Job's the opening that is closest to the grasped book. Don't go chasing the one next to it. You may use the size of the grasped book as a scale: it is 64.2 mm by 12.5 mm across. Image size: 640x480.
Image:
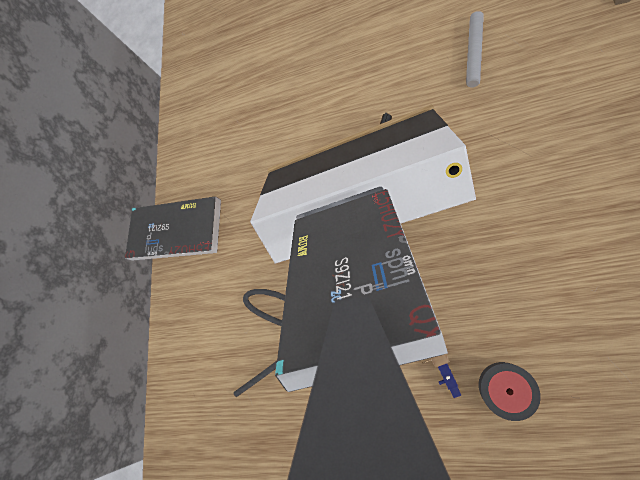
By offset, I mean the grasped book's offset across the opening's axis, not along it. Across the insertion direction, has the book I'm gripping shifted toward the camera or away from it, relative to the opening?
It has shifted toward the camera.
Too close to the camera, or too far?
Too close.
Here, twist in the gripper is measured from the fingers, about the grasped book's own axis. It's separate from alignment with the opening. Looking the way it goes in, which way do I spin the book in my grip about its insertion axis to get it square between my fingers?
Clockwise
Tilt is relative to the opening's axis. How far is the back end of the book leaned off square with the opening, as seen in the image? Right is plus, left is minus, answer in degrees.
2°
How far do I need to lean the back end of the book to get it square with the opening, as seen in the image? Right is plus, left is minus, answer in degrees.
-2°
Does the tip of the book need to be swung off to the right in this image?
Yes.
